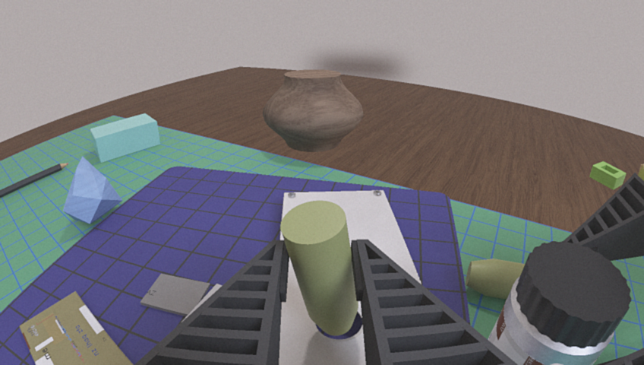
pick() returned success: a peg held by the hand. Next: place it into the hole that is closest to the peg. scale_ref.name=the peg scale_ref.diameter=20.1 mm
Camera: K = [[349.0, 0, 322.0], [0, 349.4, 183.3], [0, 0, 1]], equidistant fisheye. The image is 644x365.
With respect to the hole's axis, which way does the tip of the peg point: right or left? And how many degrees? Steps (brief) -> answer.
Tip at (336, 322)
50 mm back along its center line: (316, 236)
If it were straight, that would be at (340, 223)
The difference has a component of 23.1 px left
At about 3.12 px/mm, that's 23.1 / 3.12 = 7.4 mm
Its rear end leans asin(7.4 / 50) = 9° that way, so its tip points right
Answer: 9° right

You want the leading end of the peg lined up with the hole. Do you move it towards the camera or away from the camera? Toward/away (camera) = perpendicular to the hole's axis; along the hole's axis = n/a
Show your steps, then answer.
Tip at (336, 322), hole at (338, 319)
Gap along the axis ≈ 2.8 mm
Pushed straight in, it lands at (336, 326)
Its miss has a component of 6.6 px towards the camera
Scale that way ≈ 1.77 px/mm
Offset = 6.6 / 1.77 = 3.7 mm
Answer: Away

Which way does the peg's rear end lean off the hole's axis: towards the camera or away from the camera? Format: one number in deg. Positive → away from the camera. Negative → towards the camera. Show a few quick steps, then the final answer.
Tip at (336, 322)
50 mm back along its center line: (316, 236)
If it were straight, that would be at (340, 223)
The difference has a component of 11.7 px towards the camera
At about 1.78 px/mm, that's 11.7 / 1.78 = 6.6 mm
Its rear end leans asin(6.6 / 50) = 8° that way, so its tip points away from the camera
Answer: -8

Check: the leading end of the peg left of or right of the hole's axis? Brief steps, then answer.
Tip at (336, 322), hole at (338, 319)
Gap along the axis ≈ 2.8 mm
Pushed straight in, it lands at (336, 326)
Its miss has a component of 2.1 px left
Scale that way ≈ 2.36 px/mm
Offset = 2.1 / 2.36 = 0.9 mm
Answer: Left
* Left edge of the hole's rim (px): (315, 318)
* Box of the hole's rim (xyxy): [315, 303, 362, 338]
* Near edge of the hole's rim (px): (338, 338)
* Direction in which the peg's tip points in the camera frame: [0.16, 0.82, 0.56]
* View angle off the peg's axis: 33°
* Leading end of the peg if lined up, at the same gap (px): (339, 315)
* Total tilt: 11°
